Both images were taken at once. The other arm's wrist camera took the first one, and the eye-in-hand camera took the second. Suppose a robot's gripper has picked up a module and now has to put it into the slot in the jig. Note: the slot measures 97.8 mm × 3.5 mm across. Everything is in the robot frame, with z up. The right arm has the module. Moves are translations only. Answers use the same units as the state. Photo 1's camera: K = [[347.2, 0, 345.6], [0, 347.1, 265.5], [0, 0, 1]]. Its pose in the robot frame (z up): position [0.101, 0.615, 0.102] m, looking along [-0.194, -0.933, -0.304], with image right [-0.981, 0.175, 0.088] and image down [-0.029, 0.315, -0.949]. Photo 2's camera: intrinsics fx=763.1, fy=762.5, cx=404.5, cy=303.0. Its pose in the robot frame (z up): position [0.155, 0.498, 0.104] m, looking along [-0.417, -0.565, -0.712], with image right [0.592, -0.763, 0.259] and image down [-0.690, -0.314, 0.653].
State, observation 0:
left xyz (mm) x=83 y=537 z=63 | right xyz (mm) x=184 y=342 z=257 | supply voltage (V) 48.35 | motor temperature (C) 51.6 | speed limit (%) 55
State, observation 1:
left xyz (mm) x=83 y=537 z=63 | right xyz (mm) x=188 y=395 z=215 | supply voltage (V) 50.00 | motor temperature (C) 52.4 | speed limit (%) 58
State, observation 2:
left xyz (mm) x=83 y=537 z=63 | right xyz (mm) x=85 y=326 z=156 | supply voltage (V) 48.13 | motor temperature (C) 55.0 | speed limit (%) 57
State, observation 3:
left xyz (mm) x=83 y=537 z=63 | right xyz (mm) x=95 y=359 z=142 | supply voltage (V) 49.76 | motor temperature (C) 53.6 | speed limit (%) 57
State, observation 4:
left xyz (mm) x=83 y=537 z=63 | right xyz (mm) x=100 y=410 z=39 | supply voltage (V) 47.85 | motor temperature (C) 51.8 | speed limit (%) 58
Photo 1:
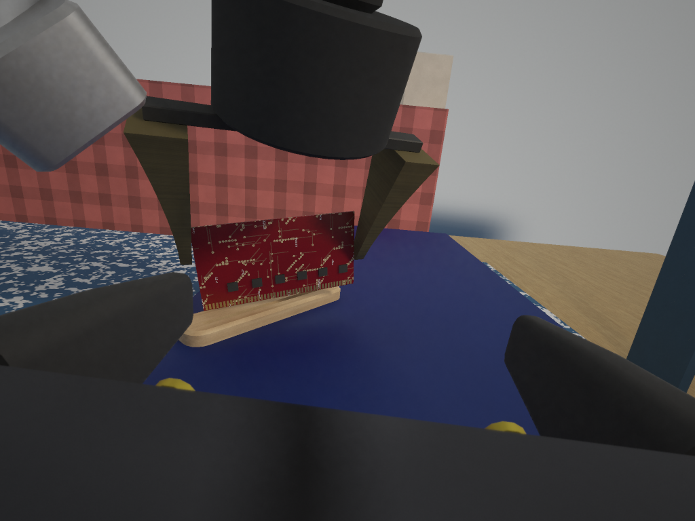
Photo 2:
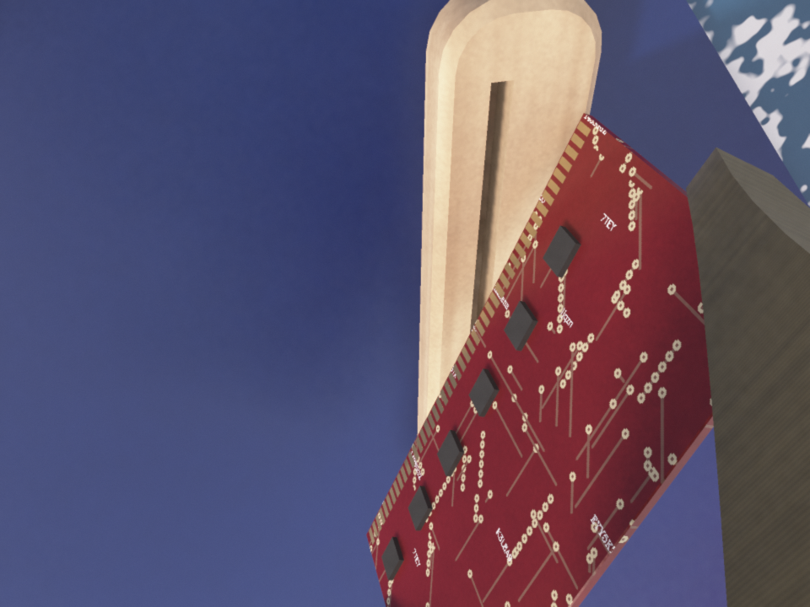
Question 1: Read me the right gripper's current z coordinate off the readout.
39 mm
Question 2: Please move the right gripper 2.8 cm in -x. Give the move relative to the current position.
x=-28 y=0 z=0
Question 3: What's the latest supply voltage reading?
47.85 V
